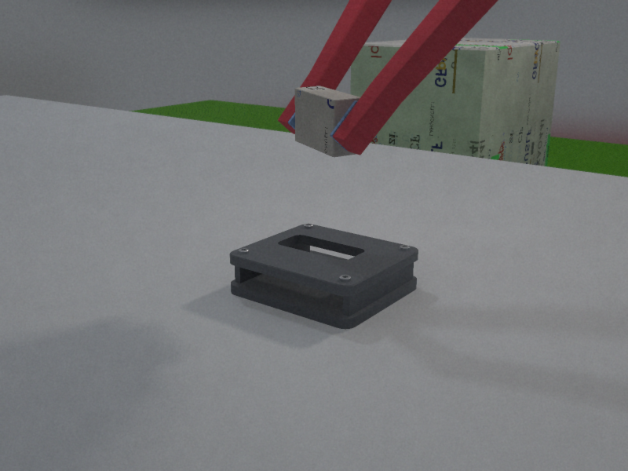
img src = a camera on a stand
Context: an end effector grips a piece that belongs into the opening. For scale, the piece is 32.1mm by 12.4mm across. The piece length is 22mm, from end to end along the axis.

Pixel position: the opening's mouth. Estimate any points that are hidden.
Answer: (320,246)

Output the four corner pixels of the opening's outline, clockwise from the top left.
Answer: (274,243), (298,233), (367,250), (344,261)

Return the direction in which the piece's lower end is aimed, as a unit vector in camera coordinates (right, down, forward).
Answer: [-0.01, 0.94, 0.35]

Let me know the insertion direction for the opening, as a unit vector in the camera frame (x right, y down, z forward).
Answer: [0.00, 0.95, 0.30]

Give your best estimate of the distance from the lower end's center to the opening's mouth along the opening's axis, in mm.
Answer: 42.8 mm

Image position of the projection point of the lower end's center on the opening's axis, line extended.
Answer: (321,147)

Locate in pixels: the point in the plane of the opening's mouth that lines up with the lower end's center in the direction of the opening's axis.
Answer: (325,246)

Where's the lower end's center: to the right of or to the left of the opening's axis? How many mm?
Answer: right, 1.9 mm

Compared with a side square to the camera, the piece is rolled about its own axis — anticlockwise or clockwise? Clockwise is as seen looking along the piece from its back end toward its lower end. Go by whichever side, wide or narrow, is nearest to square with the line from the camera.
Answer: anticlockwise

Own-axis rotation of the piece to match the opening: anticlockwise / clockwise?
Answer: anticlockwise

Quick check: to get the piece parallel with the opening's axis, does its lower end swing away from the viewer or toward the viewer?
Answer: toward

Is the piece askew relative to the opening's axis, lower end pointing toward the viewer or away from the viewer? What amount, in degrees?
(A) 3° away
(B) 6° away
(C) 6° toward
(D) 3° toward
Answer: A
